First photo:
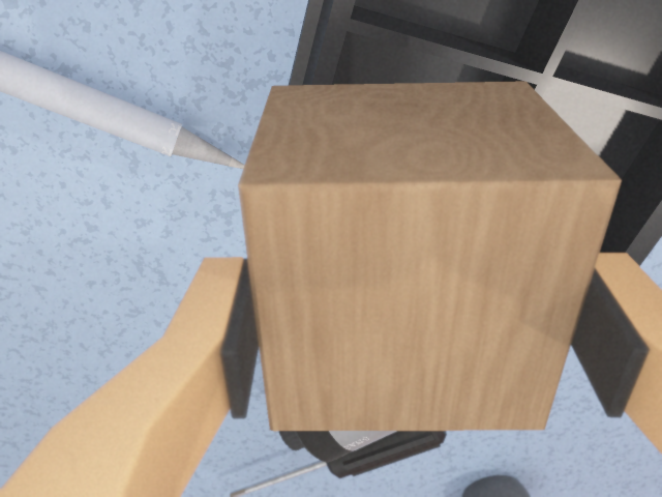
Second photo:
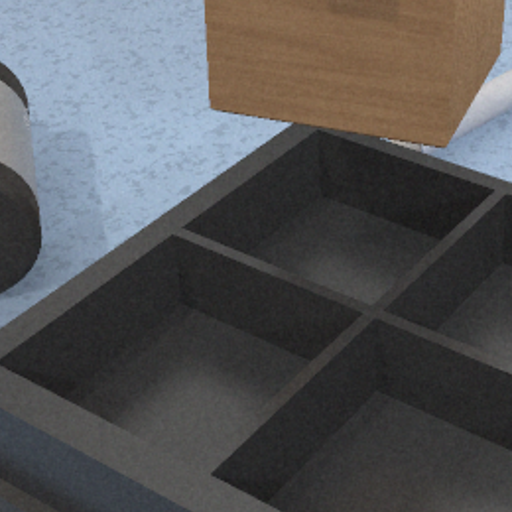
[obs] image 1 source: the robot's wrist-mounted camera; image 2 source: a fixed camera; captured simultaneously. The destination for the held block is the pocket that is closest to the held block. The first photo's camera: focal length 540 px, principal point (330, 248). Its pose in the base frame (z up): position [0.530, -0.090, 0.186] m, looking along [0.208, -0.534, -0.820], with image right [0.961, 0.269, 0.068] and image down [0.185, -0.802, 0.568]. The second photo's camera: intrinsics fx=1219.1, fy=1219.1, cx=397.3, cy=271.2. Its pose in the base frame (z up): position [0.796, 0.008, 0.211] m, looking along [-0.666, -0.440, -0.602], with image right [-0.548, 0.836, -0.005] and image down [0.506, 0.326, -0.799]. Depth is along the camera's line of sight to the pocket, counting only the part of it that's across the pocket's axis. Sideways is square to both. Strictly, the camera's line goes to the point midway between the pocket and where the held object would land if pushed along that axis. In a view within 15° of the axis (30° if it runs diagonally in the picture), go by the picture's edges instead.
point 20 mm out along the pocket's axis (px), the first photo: (423, 181)
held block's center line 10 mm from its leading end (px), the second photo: (364, 45)
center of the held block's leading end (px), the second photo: (363, 82)
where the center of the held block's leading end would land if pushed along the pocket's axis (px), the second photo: (366, 188)
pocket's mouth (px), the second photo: (341, 208)
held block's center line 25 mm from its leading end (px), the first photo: (401, 247)
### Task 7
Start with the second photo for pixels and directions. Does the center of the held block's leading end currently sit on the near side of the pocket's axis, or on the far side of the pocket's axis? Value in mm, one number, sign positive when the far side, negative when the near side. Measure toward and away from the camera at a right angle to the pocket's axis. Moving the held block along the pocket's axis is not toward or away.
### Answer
9.1
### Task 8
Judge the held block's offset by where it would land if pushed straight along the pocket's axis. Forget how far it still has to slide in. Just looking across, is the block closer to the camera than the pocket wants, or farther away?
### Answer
farther away
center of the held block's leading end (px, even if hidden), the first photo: (392, 194)
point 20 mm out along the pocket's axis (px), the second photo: (339, 142)
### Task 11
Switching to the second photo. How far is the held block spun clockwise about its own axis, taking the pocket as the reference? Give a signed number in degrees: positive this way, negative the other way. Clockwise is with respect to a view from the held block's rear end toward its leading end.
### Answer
-17
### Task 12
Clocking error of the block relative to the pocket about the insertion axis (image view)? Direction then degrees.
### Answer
CCW 17 deg
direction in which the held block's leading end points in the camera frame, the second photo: [-0.04, 0.84, 0.54]
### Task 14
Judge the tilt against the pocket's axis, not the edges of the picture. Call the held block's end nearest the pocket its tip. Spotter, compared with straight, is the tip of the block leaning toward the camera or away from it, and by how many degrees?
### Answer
Toward the camera, 4°
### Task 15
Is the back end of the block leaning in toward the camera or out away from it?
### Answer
away
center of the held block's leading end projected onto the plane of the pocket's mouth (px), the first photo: (375, 143)
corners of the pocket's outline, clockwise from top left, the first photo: (346, 31), (537, 84), (458, 245), (295, 212)
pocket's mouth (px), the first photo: (409, 152)
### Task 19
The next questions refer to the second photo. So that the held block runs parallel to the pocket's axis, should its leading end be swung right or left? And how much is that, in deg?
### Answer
3 degrees right
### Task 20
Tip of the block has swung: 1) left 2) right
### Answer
1
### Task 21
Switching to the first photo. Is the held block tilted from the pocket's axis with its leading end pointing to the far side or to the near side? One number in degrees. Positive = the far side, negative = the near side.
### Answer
3
